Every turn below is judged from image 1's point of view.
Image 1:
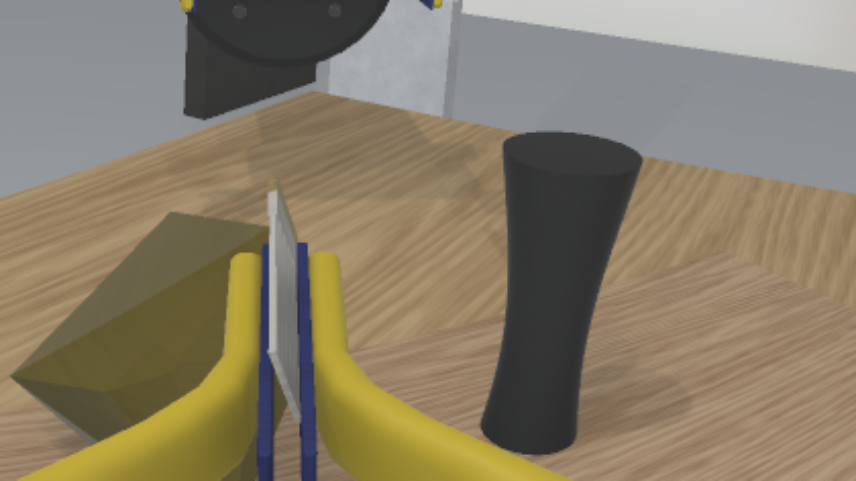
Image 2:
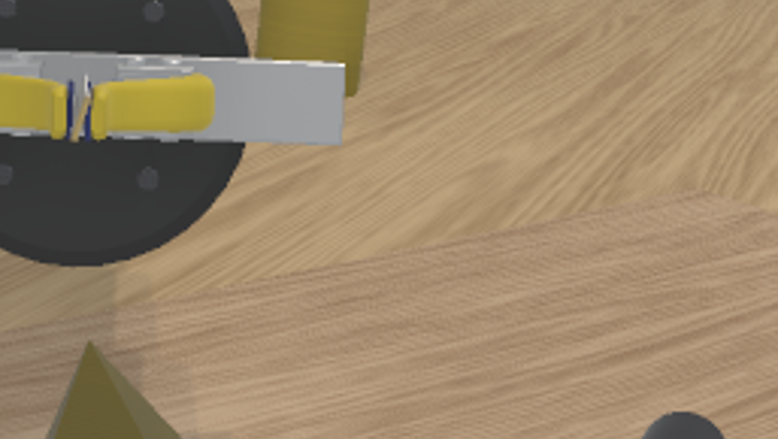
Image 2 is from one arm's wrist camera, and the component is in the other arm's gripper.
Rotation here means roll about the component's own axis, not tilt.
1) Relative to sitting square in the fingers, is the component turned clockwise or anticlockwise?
anticlockwise
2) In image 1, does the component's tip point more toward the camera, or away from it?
away
